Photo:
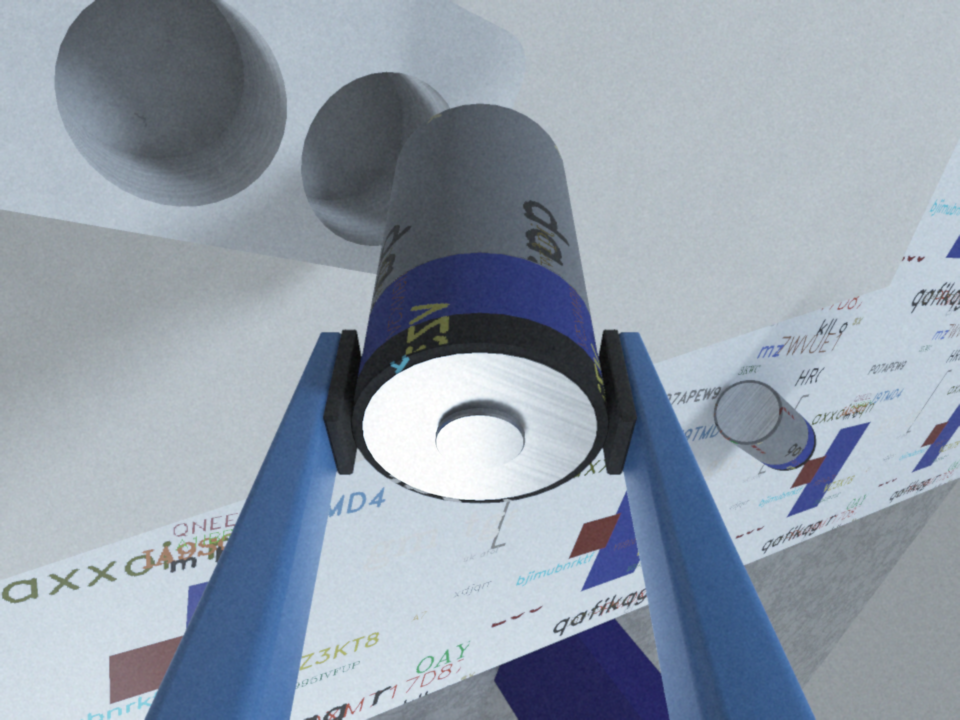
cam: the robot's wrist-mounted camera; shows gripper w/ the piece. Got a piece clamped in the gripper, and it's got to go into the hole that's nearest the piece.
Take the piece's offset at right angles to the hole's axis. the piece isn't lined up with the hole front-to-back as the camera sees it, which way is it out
back, away from the camera
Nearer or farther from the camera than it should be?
farther
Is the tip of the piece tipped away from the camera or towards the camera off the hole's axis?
away
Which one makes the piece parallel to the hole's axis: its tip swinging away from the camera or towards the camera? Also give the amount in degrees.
towards, 18.9 deg
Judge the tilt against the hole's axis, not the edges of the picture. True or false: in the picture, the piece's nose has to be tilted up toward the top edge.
False
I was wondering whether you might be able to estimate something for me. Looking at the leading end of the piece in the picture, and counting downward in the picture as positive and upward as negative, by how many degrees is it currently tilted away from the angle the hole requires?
-26.4°
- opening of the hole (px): [386, 164]
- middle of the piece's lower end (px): [480, 186]
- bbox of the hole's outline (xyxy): [301, 72, 461, 245]
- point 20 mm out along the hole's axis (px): [432, 198]
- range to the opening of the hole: 13.9 cm
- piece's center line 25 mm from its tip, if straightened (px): [556, 234]
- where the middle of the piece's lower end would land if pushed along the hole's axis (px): [440, 161]
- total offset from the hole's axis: 1.24 cm
